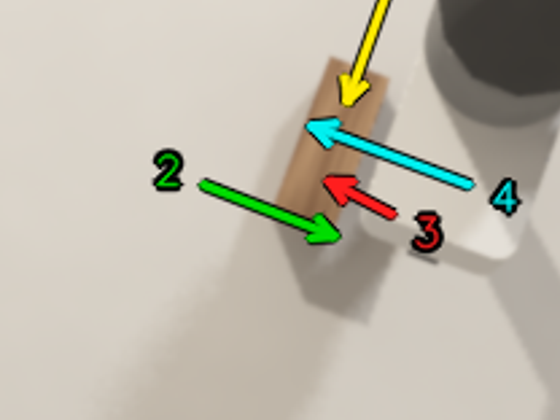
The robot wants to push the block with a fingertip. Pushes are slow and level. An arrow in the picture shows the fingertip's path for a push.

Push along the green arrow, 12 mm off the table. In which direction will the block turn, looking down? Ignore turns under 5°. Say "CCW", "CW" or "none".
CCW
